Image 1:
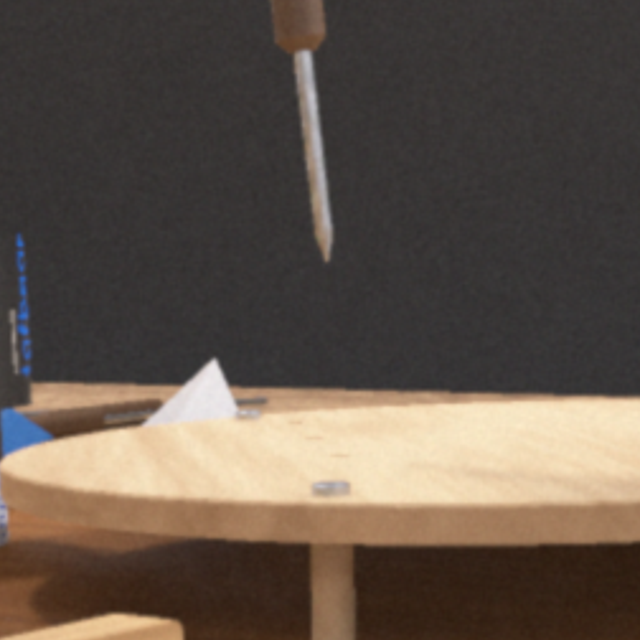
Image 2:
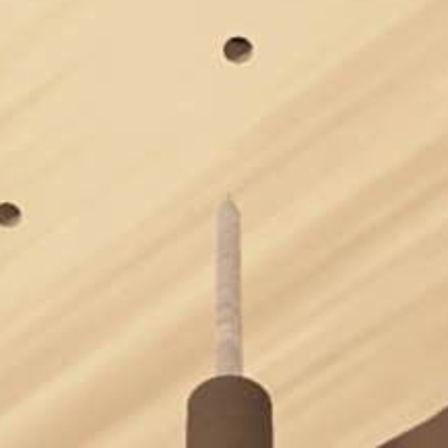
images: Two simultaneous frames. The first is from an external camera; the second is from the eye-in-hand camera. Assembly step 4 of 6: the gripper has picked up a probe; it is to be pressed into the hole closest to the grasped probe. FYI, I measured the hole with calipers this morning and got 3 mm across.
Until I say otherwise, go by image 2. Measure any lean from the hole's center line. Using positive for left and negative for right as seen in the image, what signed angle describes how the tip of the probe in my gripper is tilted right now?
3°
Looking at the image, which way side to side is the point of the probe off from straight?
Left
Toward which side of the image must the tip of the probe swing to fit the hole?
Right
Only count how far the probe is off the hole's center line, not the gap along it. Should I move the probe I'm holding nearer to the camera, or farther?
I should move it nearer.
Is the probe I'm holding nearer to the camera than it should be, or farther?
It's farther than it should be.
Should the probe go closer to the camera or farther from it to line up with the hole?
Closer
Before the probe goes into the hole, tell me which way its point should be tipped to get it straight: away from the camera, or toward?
Away
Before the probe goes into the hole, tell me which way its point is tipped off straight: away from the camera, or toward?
Toward
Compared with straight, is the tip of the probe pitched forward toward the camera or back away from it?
The tip is pitched forward toward the camera.
